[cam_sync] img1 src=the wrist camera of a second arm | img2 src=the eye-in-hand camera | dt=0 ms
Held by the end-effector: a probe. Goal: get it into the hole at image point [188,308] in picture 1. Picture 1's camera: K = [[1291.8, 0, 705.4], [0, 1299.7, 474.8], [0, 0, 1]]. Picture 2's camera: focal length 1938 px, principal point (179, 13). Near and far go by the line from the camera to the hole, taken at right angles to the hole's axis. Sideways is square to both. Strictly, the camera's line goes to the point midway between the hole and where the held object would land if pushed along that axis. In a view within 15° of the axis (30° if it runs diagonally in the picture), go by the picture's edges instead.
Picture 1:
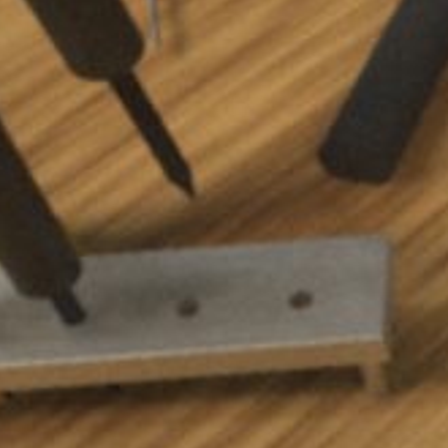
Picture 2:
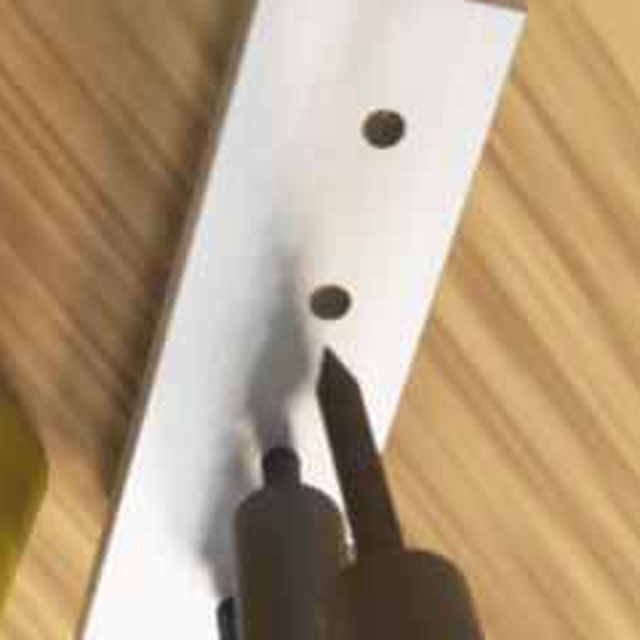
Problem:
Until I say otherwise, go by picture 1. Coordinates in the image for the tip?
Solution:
(194, 199)

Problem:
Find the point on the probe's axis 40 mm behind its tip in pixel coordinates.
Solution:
(89, 24)

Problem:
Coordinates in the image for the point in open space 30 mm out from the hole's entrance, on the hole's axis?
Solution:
(130, 192)

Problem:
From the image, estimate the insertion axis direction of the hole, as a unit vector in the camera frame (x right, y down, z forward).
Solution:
[0.01, 0.58, 0.82]

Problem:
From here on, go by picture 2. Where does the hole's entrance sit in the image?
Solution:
(330, 302)

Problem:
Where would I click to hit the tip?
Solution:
(326, 347)

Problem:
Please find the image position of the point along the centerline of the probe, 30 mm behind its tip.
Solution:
(384, 567)

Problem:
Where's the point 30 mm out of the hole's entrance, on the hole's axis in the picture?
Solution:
(358, 467)

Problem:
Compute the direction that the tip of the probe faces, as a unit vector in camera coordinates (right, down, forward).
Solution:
[-0.09, -0.46, 0.88]

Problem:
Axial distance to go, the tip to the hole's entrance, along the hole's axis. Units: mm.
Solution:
23.2 mm

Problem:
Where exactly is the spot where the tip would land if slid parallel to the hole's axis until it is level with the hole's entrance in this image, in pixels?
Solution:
(307, 230)

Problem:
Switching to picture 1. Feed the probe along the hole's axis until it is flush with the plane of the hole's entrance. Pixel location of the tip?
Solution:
(233, 287)

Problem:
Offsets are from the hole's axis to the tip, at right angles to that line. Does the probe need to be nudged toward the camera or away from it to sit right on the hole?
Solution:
Toward it

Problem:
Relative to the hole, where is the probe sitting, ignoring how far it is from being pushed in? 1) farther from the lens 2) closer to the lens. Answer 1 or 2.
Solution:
1

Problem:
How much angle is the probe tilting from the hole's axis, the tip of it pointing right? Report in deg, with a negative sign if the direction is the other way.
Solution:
6

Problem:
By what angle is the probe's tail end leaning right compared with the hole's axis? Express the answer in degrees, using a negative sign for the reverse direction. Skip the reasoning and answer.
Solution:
-6

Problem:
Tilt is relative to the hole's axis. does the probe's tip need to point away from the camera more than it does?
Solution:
no

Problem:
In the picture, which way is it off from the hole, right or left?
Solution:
right

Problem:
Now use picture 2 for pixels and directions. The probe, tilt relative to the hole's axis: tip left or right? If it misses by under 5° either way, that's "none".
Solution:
none
